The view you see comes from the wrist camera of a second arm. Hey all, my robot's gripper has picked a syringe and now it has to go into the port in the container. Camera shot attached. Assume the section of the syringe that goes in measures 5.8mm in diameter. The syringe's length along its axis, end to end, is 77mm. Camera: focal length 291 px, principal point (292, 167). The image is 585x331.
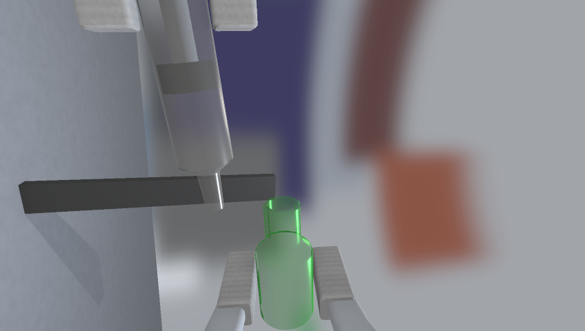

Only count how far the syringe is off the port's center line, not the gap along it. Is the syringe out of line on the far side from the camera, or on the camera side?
On the camera side, 1.4 mm.
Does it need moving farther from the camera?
Yes.
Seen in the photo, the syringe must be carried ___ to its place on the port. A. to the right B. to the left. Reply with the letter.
A
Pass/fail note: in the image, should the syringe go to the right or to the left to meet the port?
To the right
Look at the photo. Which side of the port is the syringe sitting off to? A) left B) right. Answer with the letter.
A
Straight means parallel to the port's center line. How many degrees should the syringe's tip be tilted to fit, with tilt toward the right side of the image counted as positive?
-3°
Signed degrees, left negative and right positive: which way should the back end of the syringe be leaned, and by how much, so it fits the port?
+3°
